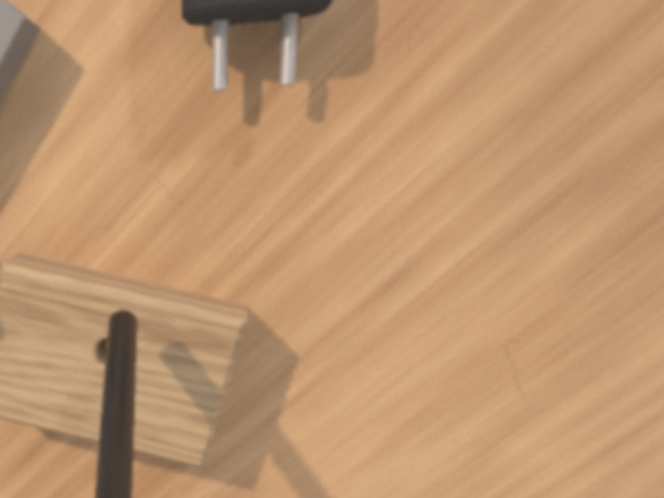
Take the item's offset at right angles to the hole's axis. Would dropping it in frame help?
Yes

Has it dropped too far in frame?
No

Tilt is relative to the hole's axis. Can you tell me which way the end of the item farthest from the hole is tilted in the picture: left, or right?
Right

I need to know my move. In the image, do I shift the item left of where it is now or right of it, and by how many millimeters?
Left of it, 6.5 mm

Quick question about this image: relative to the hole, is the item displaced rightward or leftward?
It's displaced rightward.

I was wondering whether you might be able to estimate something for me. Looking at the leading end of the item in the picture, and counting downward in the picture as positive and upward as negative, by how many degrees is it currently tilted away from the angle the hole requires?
-21°

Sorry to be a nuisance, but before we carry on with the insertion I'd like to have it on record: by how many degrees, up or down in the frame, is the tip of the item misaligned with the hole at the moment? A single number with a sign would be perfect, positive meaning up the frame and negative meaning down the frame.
+21°

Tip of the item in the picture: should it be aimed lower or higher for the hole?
lower
